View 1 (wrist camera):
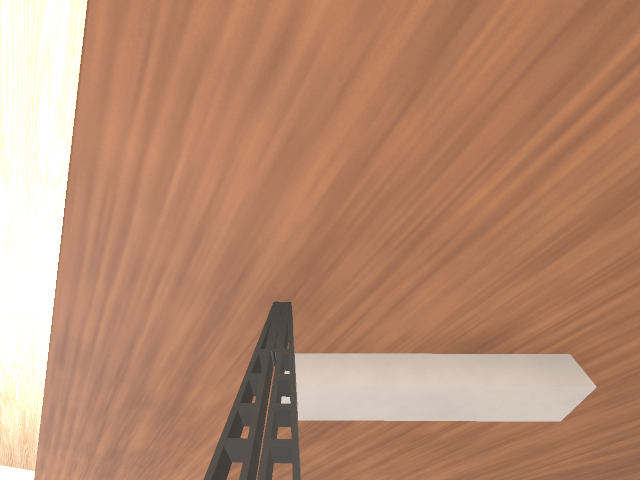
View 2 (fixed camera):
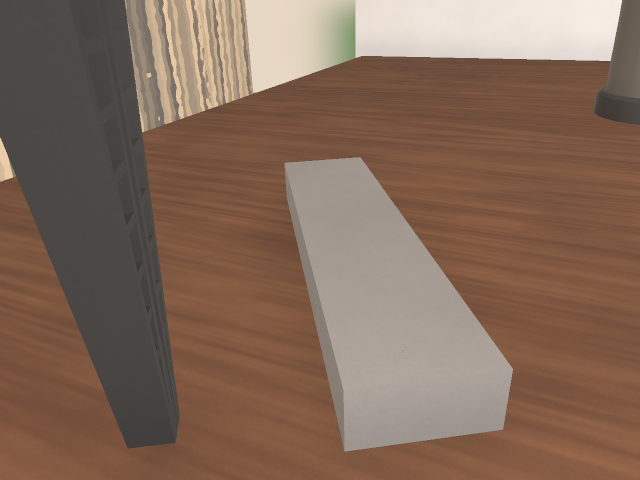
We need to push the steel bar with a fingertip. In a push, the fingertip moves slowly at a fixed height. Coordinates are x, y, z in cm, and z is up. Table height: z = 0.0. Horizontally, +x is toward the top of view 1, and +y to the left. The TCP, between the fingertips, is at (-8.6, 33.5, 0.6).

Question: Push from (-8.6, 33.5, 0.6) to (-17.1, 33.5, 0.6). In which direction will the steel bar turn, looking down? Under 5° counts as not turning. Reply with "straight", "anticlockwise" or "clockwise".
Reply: anticlockwise
